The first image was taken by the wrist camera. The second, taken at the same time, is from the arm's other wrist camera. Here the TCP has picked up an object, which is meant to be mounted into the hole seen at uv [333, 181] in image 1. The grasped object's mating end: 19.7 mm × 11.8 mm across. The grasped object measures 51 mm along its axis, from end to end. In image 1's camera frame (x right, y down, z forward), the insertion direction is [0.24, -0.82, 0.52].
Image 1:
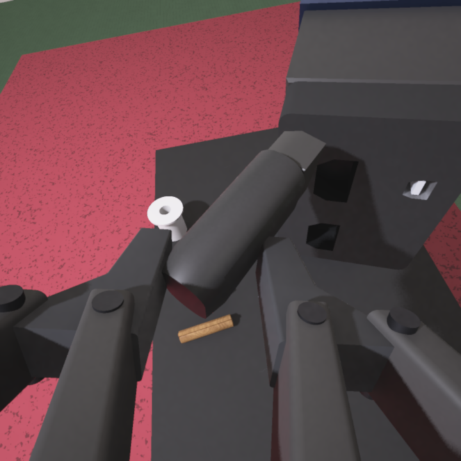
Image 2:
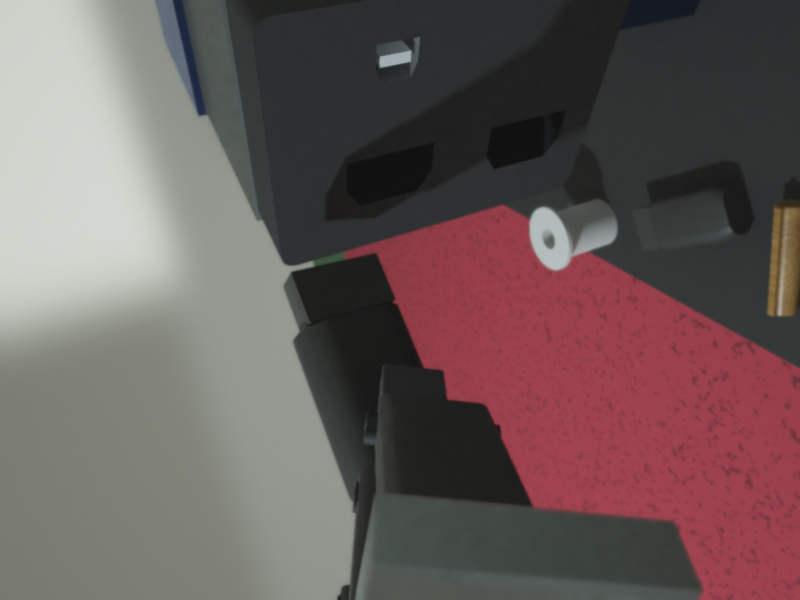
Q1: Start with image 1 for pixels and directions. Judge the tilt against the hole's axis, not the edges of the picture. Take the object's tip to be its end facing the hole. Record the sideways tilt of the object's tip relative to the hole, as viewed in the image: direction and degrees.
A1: Right, 22°
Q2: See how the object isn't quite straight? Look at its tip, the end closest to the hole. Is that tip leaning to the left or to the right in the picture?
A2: Right
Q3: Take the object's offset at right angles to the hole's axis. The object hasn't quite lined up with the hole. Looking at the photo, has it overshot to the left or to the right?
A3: It has overshot to the left.
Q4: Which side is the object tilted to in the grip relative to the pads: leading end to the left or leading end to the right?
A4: right
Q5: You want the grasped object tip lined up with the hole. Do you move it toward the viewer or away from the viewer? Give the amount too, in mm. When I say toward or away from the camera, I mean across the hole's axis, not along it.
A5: 19.6 mm away
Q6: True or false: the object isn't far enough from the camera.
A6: True
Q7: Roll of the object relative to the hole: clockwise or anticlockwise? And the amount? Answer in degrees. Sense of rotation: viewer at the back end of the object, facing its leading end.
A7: 11 degrees clockwise
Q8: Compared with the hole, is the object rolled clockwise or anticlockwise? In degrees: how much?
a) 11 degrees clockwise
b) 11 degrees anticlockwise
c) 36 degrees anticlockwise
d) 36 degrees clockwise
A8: a
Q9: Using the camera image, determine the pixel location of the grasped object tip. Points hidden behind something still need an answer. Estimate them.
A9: [297, 158]
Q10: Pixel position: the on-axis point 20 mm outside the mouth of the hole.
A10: [328, 227]
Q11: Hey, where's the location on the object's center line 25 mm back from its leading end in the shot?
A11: [249, 217]
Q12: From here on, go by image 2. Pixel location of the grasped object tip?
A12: [326, 273]
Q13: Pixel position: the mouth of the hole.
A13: [390, 176]
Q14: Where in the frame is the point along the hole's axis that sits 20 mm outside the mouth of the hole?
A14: [432, 236]
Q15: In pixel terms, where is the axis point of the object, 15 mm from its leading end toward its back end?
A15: [351, 337]
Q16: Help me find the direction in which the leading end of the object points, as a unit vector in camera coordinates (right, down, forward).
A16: [-0.37, -0.90, 0.23]
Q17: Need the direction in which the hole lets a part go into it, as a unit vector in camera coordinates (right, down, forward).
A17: [-0.43, -0.72, 0.55]
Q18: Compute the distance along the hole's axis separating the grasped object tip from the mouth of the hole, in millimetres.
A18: 11.0
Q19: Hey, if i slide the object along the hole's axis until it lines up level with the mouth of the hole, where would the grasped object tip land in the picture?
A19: [308, 239]
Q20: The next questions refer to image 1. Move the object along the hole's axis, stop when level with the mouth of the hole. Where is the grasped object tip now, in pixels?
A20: [302, 133]
